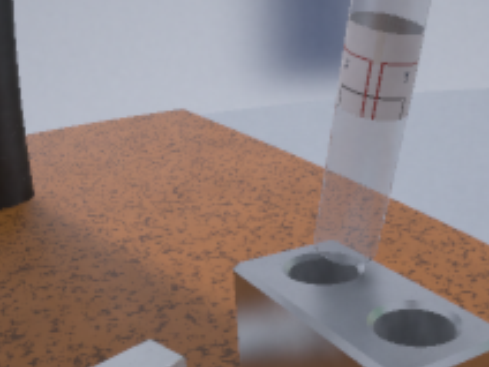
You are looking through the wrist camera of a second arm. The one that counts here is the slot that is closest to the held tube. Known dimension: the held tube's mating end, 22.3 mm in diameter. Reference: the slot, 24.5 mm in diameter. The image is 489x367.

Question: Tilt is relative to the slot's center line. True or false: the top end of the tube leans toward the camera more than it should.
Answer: True

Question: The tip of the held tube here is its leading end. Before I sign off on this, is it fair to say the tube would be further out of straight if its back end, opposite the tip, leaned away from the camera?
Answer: No

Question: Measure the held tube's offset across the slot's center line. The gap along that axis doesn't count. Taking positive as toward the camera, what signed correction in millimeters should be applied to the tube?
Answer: +5.0 mm

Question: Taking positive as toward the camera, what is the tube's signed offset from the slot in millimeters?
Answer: -5.0 mm

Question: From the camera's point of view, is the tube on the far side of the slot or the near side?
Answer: The far side

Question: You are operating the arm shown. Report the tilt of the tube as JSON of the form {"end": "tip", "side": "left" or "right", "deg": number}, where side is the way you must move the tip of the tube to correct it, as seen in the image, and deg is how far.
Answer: {"end": "tip", "side": "right", "deg": 9}

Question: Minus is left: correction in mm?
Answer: -7.3 mm

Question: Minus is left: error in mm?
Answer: 7.3 mm
